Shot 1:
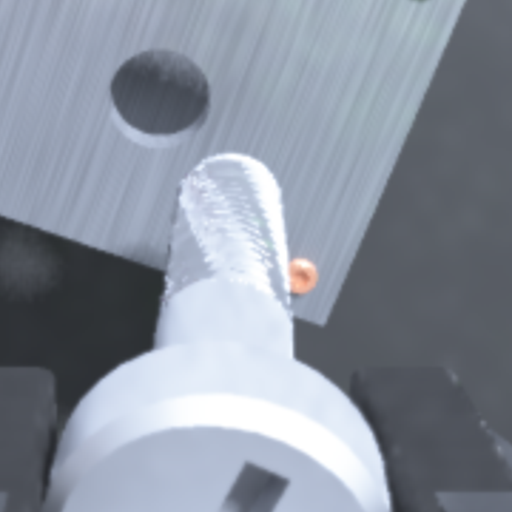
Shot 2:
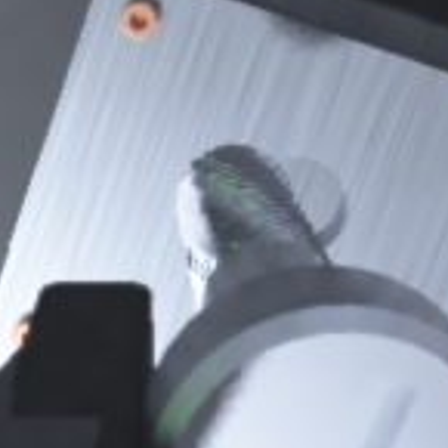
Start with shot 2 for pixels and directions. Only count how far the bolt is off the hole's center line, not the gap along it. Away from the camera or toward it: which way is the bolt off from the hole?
toward
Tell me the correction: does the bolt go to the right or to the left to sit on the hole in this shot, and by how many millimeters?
To the right, 6.4 millimeters
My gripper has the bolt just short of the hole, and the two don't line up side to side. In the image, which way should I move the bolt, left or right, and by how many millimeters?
Right, 6.4 mm
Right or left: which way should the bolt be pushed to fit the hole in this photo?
It should be pushed to the right.
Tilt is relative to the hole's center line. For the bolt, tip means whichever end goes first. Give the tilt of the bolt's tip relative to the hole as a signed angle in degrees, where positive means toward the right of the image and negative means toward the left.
-3.3°
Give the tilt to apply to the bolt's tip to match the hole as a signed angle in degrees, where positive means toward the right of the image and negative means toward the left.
+3.3°
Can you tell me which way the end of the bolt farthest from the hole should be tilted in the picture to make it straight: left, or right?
Left
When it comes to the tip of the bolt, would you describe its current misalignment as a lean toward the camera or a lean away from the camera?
Away
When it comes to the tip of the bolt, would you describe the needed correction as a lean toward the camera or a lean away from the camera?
Toward
